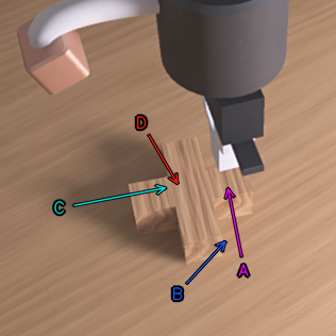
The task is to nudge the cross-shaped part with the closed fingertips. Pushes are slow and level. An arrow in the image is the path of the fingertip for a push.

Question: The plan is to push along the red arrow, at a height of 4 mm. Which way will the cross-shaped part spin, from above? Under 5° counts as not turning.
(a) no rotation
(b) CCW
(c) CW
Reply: a
